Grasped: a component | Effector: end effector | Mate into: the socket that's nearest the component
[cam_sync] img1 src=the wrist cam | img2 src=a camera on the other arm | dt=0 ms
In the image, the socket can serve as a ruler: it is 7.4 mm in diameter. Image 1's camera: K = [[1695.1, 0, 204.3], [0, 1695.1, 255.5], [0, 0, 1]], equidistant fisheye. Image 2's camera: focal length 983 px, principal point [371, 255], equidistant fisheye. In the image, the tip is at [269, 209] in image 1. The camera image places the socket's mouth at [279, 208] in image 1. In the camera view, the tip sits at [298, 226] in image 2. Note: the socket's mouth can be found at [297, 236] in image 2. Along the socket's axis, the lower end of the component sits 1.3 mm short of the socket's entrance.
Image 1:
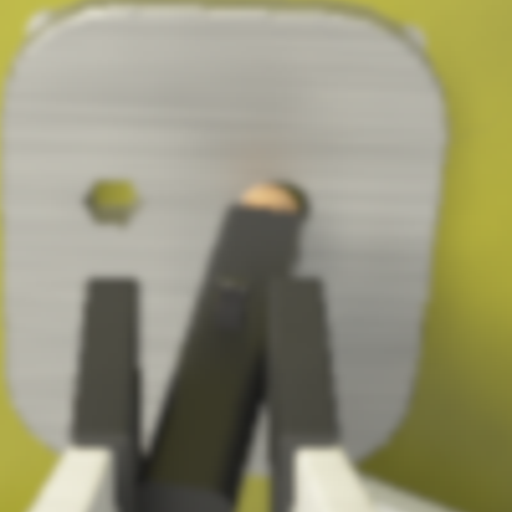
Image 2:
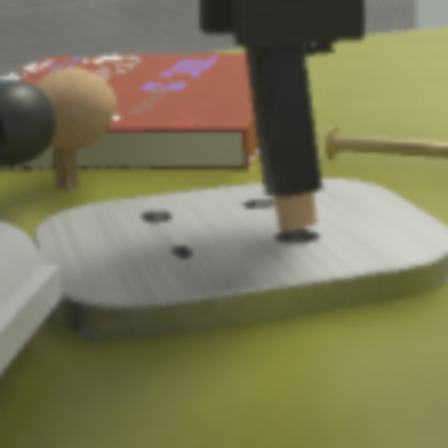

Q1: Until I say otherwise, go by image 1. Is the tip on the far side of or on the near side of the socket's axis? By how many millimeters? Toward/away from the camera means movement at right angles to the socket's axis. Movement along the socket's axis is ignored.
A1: 0.8 mm to the near side

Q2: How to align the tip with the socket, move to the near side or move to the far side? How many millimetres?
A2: 0.8 mm to the far side
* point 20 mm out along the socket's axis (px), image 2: [294, 111]
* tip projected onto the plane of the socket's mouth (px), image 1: [269, 203]

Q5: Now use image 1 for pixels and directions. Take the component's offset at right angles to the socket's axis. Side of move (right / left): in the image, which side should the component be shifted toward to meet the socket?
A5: Right

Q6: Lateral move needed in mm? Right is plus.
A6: 1.1 mm
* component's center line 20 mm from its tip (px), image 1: [240, 311]

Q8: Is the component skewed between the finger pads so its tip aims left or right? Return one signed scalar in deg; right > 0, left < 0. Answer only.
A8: 11

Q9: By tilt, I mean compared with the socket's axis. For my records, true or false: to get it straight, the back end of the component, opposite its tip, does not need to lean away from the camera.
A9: True

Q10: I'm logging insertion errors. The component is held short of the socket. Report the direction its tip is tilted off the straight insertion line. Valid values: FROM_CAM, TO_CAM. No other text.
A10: TO_CAM

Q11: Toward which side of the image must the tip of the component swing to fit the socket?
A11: Left
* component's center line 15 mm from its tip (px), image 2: [285, 132]
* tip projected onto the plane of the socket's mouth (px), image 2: [298, 233]
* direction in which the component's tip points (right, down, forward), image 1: [0.18, -0.56, 0.81]
